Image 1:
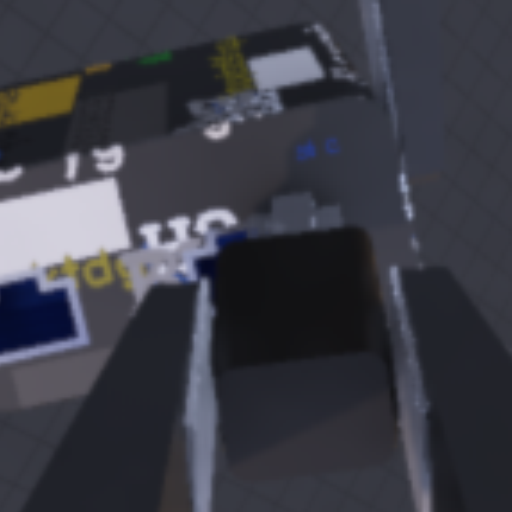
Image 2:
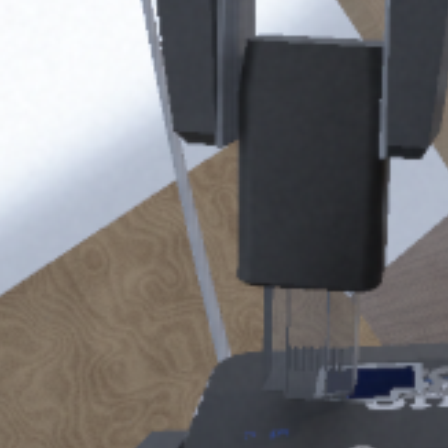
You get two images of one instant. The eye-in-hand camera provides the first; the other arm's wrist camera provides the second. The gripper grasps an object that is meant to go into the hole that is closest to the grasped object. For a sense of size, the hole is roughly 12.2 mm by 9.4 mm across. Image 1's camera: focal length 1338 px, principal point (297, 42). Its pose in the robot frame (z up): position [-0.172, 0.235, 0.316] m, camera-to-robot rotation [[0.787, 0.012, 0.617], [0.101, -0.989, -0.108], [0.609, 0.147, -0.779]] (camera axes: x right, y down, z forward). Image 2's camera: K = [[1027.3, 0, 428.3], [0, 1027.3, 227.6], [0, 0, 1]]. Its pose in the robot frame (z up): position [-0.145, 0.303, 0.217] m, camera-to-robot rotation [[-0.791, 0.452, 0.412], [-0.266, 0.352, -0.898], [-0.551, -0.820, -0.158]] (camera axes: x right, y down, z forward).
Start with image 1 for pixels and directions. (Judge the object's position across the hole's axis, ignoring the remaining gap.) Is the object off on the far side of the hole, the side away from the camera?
No

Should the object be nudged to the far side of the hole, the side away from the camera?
Yes

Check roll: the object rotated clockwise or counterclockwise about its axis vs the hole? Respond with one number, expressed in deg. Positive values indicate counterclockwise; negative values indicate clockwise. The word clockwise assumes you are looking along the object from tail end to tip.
-4

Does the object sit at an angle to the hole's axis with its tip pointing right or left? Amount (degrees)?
5° right

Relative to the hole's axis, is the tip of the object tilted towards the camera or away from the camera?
Towards

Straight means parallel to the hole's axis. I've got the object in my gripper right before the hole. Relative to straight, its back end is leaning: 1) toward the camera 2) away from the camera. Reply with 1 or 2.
2

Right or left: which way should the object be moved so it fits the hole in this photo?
left

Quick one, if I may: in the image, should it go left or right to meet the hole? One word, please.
left
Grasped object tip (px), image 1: (296, 233)
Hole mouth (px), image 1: (244, 273)
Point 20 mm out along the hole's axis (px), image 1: (255, 335)
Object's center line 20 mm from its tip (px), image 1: (300, 303)
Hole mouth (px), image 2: (369, 379)
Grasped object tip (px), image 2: (310, 384)
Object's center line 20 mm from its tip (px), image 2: (314, 237)
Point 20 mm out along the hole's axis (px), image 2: (361, 239)
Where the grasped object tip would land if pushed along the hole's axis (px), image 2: (311, 396)
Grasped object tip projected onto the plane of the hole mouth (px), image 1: (295, 229)
